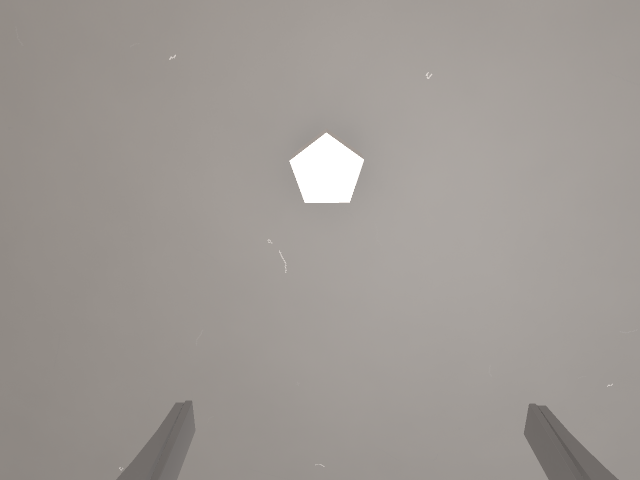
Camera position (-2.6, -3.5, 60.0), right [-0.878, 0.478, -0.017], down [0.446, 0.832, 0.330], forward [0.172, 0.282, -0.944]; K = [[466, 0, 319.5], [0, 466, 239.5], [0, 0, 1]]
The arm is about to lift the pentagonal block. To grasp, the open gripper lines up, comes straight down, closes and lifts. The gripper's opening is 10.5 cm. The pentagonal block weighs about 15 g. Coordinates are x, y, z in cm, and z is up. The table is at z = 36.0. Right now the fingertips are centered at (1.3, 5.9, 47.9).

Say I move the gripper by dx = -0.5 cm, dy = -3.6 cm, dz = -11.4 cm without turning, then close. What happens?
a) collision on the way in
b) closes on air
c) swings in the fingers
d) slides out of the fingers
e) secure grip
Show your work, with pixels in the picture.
Open fingertips: (223, 212) and (423, 213)
Their height above the table: 0.5 cm
Way in: clear.
Between the pads: nothing. They close 0.3 cm to the side of it.
Answer: b

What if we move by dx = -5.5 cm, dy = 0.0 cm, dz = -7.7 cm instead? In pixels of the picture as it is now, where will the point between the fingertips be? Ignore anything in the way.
(457, 253)

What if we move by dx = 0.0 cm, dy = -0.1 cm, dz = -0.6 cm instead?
(357, 403)

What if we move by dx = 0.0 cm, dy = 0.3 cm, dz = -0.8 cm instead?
(359, 406)

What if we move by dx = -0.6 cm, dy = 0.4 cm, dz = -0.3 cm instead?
(379, 412)
